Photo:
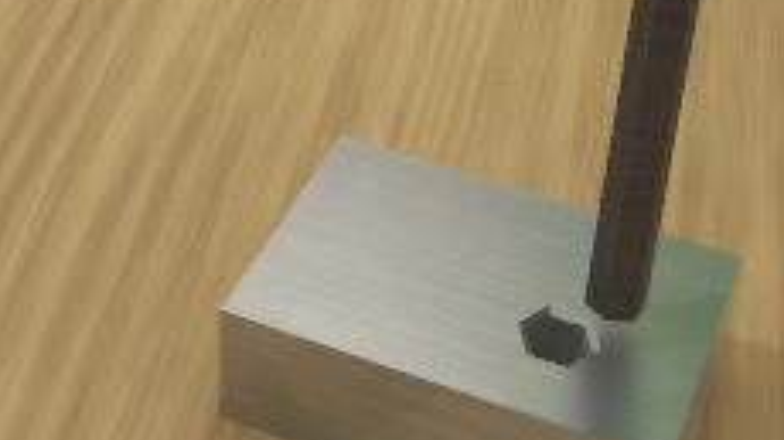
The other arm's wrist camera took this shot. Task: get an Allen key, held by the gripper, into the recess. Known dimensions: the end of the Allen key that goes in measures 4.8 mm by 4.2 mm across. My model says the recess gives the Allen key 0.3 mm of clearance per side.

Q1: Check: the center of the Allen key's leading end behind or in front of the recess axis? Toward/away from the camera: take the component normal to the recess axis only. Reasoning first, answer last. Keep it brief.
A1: Tip at (614, 307), recess at (559, 336)
Gap along the axis ≈ 2.5 mm
Pushed straight in, it lands at (610, 331)
Its miss has a component of 14.2 px away from the viewer
Scale that way ≈ 9.27 px/mm
Offset = 14.2 / 9.27 = 1.5 mm
Answer: behind
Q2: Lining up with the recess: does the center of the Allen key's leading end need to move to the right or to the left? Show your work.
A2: Tip at (614, 307), recess at (559, 336)
Gap along the axis ≈ 2.5 mm
Pushed straight in, it lands at (610, 331)
Its miss has a component of 49.6 px to the right
Scale that way ≈ 13.11 px/mm
Offset = 49.6 / 13.11 = 3.8 mm
Answer: left
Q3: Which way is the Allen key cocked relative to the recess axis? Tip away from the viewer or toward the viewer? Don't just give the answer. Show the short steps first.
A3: Tip at (614, 307)
20 mm back along its center line: (653, 77)
If it were straight, that would be at (648, 100)
The difference has a component of 27.1 px away from the viewer
At about 8.39 px/mm, that's 27.1 / 8.39 = 3.2 mm
Its tail end leans asin(3.2 / 20) = 9° that way, so its tip points toward the viewer
Answer: toward
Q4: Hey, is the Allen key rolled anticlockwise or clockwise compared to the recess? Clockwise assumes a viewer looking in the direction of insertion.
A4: anticlockwise
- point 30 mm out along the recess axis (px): (606, 18)
